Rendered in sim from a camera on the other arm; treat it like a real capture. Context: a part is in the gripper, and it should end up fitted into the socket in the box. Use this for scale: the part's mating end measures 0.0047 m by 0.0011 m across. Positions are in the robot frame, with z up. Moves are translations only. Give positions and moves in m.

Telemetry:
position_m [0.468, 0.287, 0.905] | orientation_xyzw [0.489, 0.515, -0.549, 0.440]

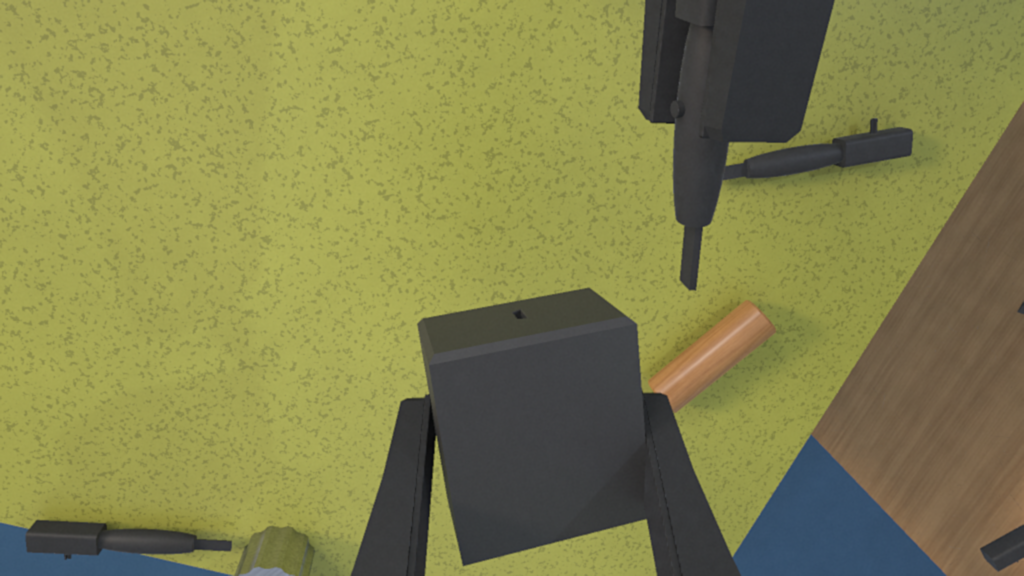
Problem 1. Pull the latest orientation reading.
[0.489, 0.515, -0.549, 0.440]
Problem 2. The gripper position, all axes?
[0.468, 0.287, 0.905]
